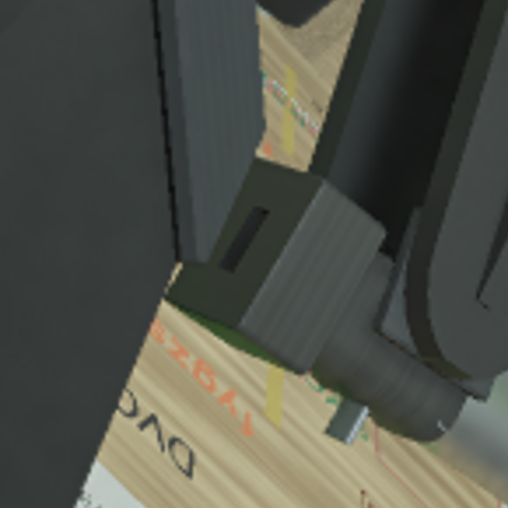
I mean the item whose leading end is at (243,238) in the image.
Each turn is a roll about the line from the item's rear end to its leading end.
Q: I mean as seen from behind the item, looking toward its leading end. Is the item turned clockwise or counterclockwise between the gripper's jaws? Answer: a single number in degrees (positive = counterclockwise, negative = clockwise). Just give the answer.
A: 13
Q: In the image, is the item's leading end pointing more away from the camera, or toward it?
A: toward
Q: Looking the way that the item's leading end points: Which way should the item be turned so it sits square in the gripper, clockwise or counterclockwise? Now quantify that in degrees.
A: clockwise, 13°
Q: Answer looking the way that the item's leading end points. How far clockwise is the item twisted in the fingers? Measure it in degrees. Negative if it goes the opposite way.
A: -13
